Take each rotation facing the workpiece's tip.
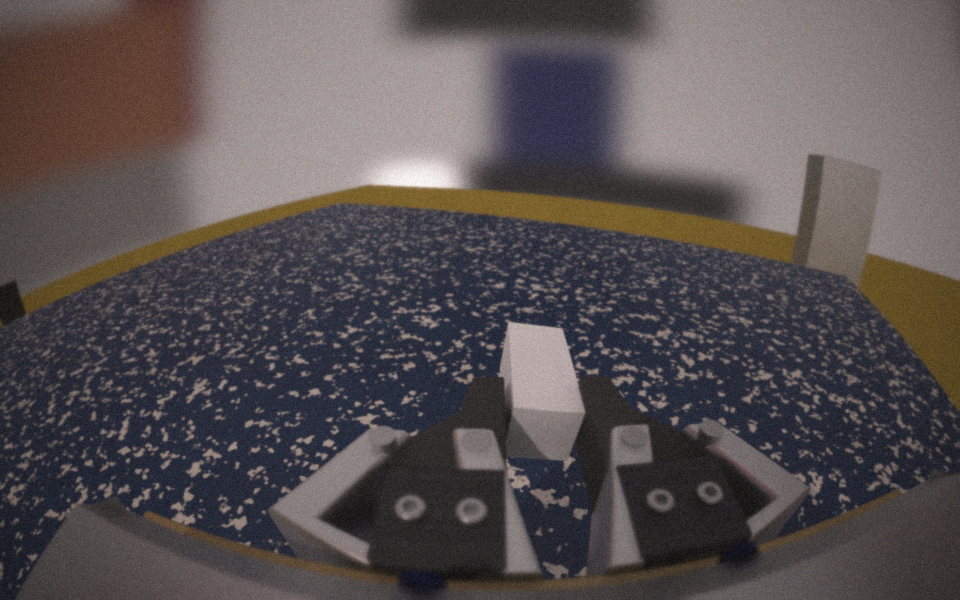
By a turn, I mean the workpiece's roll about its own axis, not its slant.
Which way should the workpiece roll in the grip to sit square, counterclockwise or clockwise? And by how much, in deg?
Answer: Clockwise, 7°
